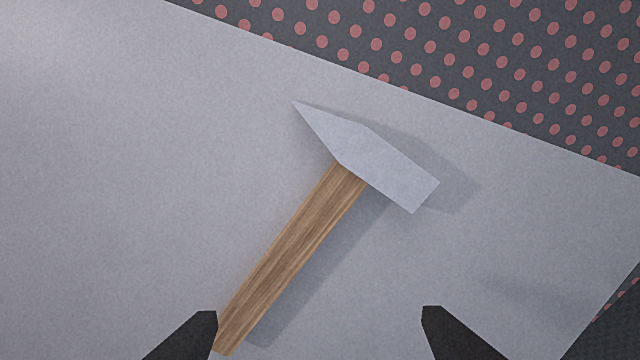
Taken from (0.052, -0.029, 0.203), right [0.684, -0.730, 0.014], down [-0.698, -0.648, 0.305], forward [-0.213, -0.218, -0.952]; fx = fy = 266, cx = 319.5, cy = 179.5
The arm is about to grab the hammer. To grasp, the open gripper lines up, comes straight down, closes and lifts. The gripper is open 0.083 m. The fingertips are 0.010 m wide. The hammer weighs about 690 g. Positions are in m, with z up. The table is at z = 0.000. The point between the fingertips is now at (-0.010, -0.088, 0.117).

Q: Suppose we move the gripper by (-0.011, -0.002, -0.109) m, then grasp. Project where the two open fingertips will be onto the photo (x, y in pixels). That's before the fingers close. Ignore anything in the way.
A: (259, 219) and (362, 217)

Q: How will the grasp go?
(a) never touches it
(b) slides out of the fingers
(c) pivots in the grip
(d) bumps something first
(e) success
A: c
